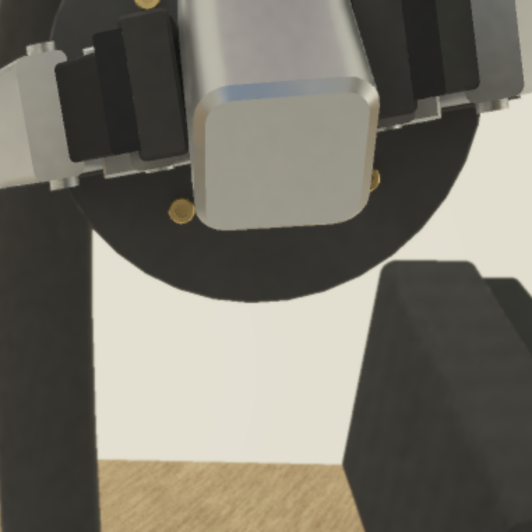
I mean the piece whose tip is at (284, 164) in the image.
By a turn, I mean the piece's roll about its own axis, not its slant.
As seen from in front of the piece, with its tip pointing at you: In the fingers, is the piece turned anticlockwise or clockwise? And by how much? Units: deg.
8 degrees clockwise

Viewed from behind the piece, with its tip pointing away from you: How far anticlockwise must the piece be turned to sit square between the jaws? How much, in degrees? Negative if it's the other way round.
-8

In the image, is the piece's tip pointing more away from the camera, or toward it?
toward

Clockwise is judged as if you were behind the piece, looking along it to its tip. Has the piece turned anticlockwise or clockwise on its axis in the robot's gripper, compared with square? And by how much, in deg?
8 degrees anticlockwise

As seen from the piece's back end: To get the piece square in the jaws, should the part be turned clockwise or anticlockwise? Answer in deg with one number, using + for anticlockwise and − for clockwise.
-8
